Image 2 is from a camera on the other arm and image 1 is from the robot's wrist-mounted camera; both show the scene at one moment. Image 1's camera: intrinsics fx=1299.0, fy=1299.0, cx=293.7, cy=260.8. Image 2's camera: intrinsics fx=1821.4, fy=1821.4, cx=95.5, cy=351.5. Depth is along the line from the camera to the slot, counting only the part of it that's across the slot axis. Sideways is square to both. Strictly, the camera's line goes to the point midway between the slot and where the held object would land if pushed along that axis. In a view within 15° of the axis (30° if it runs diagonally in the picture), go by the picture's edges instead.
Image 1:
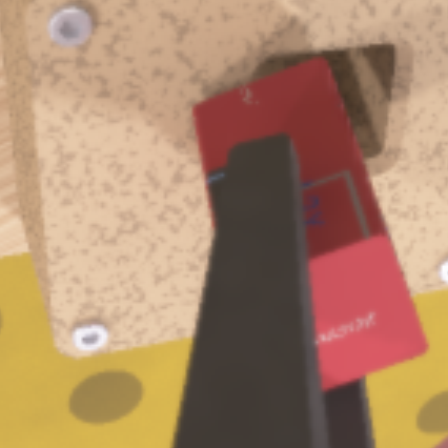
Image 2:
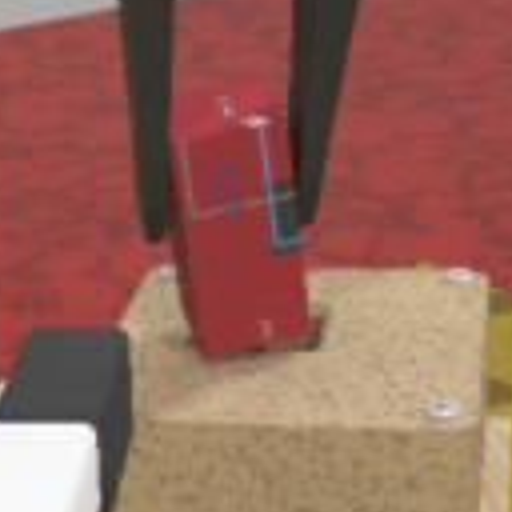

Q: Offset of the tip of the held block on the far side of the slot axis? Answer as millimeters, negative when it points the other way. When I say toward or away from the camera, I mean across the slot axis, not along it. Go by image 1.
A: -6

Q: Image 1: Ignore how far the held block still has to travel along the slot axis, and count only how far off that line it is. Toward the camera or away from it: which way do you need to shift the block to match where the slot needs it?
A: Away

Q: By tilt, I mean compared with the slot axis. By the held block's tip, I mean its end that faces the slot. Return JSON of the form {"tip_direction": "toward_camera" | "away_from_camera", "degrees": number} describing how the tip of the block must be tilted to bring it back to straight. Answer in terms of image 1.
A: {"tip_direction": "toward_camera", "degrees": 8}

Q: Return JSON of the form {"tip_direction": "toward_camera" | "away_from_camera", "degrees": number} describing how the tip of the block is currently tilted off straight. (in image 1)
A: {"tip_direction": "away_from_camera", "degrees": 8}

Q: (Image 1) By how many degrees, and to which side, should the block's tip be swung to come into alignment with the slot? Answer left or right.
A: 7 degrees, left

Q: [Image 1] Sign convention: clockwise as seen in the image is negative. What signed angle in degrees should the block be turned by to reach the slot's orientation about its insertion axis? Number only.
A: -21

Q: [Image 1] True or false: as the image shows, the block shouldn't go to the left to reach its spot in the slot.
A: True
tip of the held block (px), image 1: (280, 136)
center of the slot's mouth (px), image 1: (329, 117)
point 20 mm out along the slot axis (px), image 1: (378, 198)
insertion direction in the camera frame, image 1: [-0.32, -0.64, 0.70]
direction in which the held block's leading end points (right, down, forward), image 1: [-0.15, -0.61, 0.78]
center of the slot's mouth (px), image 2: (261, 325)
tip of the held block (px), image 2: (245, 319)
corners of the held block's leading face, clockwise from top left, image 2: (179, 306), (285, 282), (314, 334), (203, 360)
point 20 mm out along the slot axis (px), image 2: (258, 222)
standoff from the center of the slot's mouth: 5 mm
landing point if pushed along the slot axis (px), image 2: (246, 344)
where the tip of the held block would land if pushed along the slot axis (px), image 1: (270, 118)
